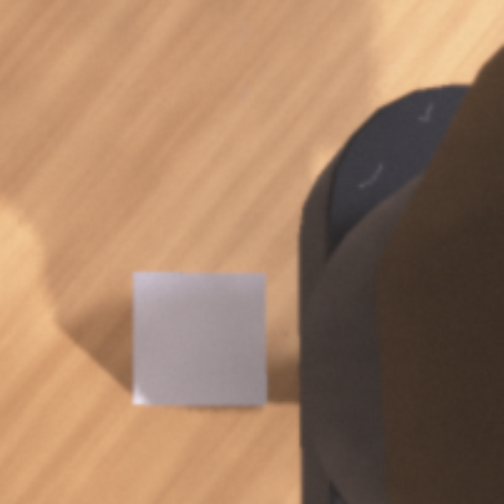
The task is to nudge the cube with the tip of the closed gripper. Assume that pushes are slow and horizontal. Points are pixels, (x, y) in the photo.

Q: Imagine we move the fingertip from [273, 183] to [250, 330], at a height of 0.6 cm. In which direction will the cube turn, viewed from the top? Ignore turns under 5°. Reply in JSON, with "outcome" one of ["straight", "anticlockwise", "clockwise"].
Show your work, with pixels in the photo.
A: In the photo, it goes mostly down.
The center of mass is at [195, 341].
The push's line passes right of the center of mass.
Pushing down, right of the center of mass, turns it clockwise.
Answer: {"outcome": "clockwise"}
